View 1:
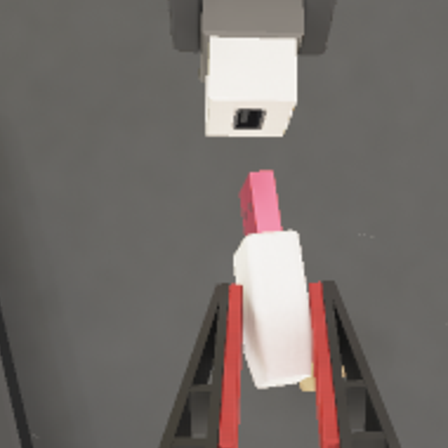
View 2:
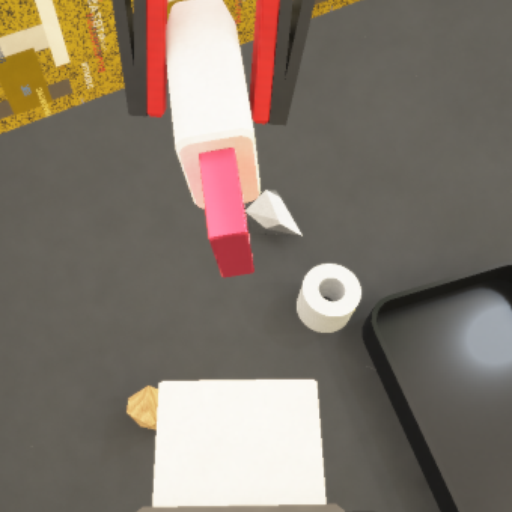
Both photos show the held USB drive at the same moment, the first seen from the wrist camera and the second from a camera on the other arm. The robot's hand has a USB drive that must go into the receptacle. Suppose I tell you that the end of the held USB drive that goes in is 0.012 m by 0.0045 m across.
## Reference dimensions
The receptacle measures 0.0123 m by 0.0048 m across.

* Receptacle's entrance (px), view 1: (249, 119)
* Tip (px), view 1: (255, 181)
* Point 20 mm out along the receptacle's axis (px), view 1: (249, 214)
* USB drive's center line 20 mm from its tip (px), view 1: (270, 287)
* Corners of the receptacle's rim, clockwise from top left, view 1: (239, 109), (263, 110), (258, 128), (235, 128)
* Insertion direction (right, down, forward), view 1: [-0.03, -0.94, 0.34]
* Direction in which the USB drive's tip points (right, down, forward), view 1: [-0.15, -0.91, 0.40]
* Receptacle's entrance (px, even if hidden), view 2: (238, 406)
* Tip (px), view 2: (233, 258)
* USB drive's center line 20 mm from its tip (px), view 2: (215, 126)
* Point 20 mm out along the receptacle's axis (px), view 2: (236, 271)
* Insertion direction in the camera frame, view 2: [0.01, 0.91, -0.42]
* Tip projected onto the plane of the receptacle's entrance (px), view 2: (234, 382)
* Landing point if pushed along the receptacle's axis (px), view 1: (254, 102)
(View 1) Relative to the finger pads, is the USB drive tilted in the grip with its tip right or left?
Left
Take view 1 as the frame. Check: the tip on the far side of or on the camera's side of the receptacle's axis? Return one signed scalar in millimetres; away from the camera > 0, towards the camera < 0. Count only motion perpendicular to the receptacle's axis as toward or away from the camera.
-10.9
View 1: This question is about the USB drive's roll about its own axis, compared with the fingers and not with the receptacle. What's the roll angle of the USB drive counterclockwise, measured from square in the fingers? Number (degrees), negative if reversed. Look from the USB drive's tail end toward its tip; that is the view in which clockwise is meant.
-11.5
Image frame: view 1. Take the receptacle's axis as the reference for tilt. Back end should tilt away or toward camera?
away
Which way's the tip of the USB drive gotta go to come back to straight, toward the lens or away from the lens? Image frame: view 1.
Toward
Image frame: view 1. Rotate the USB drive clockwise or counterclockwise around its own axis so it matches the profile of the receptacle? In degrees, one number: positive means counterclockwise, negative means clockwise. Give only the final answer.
5.9
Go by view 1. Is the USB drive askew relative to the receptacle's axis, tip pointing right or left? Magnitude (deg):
7.0° left
